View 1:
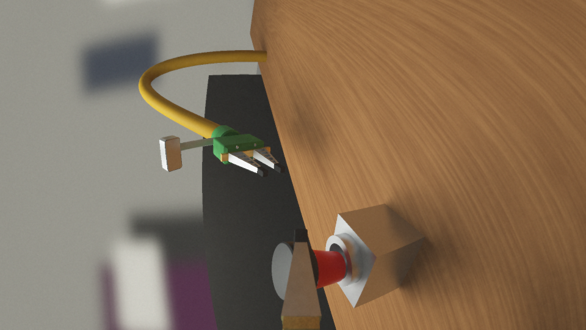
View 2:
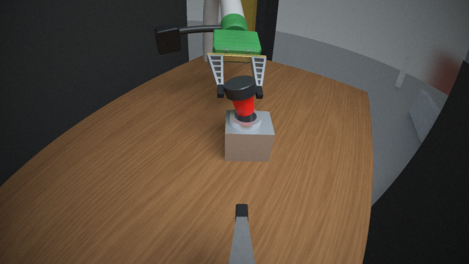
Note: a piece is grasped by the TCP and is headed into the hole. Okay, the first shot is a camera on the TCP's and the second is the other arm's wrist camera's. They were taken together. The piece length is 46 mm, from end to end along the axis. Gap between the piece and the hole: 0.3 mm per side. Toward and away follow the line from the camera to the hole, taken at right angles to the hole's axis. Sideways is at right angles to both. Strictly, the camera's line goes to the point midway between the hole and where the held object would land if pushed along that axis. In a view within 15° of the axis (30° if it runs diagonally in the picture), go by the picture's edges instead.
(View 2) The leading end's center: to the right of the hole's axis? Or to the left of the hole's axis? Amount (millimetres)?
0.8 mm left
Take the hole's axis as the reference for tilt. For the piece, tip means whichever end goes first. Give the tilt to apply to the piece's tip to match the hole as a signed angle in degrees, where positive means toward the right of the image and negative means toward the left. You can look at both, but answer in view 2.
-15°
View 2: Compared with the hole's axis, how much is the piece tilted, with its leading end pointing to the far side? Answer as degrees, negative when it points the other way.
0
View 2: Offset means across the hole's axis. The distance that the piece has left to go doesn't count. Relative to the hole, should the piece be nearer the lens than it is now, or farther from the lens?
Nearer
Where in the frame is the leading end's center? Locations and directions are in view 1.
x=335, y=266
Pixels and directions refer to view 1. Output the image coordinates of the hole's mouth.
x=337, y=261
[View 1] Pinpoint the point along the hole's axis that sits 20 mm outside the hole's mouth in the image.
x=315, y=267
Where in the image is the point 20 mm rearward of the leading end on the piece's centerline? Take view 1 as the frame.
x=314, y=269
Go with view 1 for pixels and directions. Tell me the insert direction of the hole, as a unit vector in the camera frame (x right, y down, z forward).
[0.95, -0.07, 0.31]
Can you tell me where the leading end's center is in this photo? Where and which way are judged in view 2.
x=245, y=111
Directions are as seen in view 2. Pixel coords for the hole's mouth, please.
x=245, y=115
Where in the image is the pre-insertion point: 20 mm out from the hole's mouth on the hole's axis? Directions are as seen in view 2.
x=246, y=103
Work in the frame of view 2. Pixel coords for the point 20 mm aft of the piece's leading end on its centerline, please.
x=242, y=98
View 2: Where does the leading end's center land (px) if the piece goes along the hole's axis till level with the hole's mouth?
x=245, y=113
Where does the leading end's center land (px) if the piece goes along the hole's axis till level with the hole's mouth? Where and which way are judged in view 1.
x=340, y=265
